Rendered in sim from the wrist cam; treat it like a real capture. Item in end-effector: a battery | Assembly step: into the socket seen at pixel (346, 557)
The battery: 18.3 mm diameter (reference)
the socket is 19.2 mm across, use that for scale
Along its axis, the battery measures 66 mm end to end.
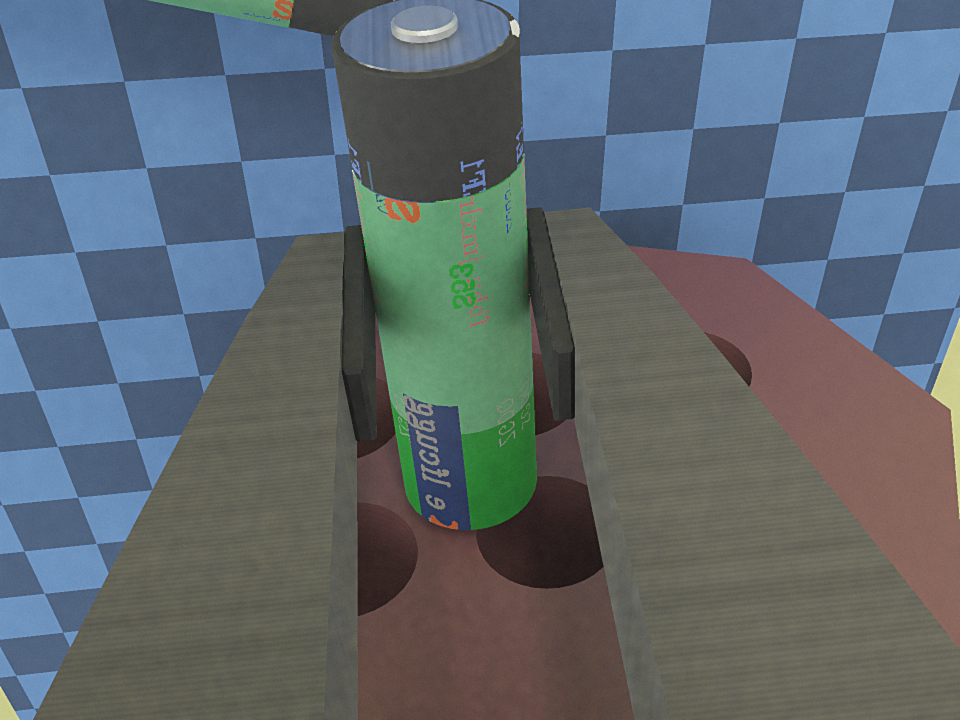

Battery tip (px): [470, 479]
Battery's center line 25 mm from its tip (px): [456, 343]
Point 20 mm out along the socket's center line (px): [321, 455]
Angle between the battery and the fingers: 90°
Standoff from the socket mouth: 3 mm
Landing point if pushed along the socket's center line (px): [472, 494]

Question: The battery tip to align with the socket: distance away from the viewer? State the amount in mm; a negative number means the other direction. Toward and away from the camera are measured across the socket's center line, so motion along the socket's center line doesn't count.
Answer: -7

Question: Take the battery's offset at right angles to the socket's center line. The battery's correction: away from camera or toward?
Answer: Toward the camera.

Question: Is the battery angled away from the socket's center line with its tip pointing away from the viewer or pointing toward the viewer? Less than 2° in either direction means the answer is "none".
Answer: none
